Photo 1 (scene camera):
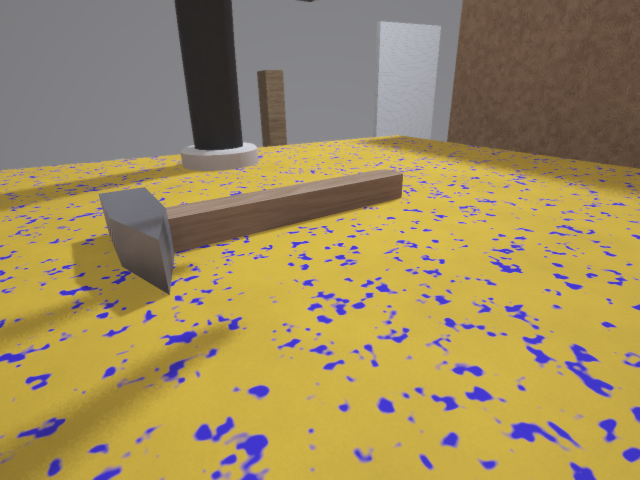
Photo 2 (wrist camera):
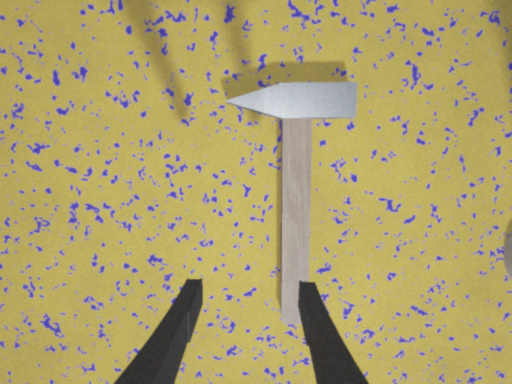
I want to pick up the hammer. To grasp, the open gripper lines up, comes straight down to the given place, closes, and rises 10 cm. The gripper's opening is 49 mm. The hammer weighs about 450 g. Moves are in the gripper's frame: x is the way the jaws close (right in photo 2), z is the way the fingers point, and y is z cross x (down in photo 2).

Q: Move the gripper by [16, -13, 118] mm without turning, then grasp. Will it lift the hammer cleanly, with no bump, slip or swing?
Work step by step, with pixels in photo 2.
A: Open fingertips: [245, 212] and [302, 213]
Their height above the table: 8 mm
Way in: a finger hits the hammer at [303, 224].
Answer: No

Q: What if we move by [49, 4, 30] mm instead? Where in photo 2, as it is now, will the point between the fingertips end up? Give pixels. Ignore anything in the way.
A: [333, 276]

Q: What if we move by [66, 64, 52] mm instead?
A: [345, 344]

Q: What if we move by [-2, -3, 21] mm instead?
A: [247, 269]

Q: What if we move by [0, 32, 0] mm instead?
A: [249, 349]

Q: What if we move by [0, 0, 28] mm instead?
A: [252, 269]

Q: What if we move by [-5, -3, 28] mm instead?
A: [243, 264]

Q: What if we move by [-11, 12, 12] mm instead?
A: [230, 300]

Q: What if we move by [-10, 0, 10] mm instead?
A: [233, 282]
